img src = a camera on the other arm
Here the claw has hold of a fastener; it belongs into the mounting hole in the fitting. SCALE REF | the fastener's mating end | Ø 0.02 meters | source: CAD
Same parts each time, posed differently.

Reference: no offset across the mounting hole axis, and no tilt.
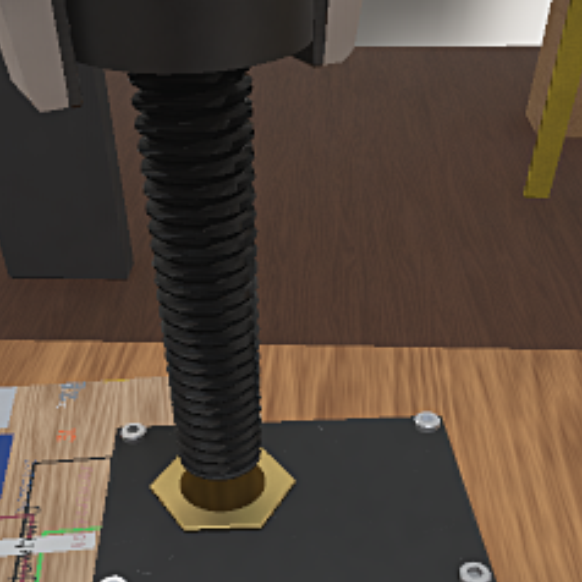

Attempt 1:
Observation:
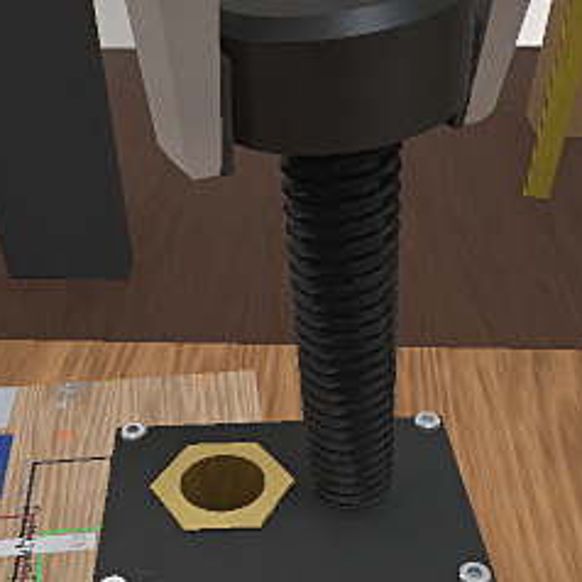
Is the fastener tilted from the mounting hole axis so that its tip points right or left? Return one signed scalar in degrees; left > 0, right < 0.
-5.9
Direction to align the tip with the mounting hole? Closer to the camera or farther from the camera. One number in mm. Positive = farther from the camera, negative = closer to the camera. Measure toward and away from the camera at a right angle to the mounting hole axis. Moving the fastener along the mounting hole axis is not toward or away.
2

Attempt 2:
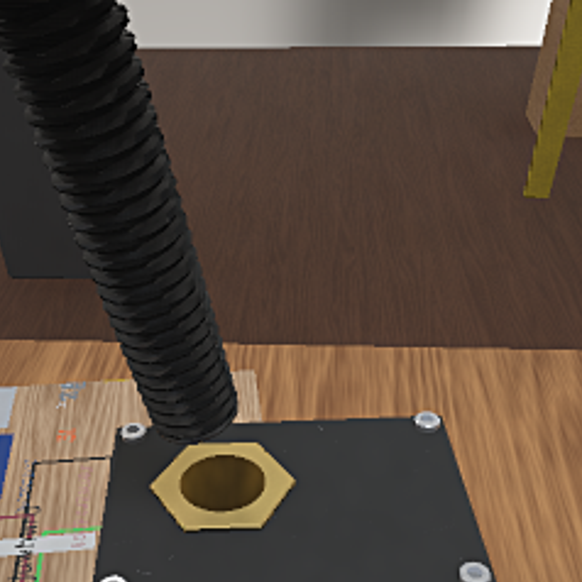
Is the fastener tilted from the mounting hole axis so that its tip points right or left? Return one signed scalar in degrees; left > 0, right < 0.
-10.7
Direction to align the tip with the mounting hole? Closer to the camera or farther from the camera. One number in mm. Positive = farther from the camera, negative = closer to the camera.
2

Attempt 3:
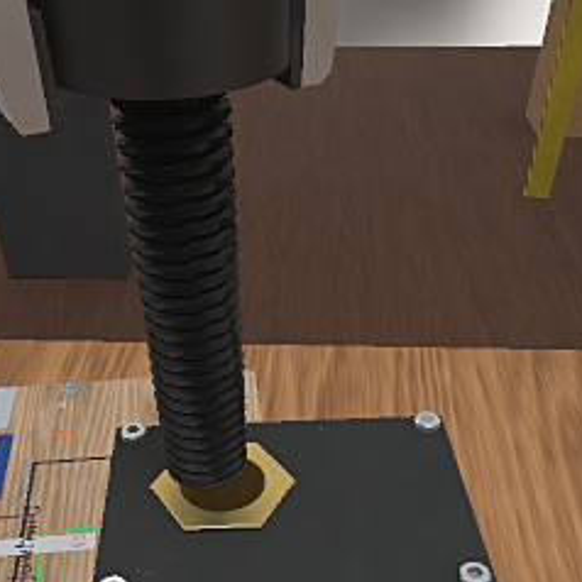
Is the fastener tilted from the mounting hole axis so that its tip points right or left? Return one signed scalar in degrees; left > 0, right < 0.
0.0
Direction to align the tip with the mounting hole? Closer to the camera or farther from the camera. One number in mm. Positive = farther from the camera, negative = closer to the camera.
-1

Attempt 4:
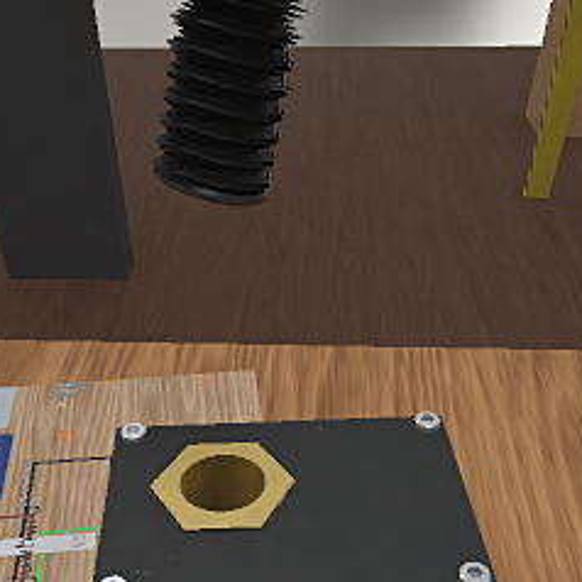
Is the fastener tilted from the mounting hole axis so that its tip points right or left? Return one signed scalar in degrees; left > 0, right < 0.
14.5
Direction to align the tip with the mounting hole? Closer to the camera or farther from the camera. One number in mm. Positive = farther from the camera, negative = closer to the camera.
5
